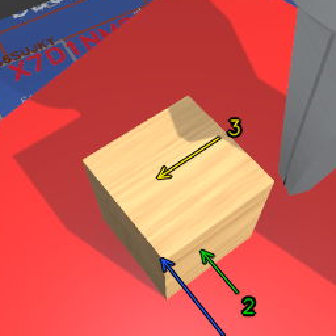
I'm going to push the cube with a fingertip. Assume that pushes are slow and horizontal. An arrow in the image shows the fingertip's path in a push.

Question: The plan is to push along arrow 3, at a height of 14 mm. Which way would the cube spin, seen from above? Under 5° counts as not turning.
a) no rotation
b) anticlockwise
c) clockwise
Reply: b
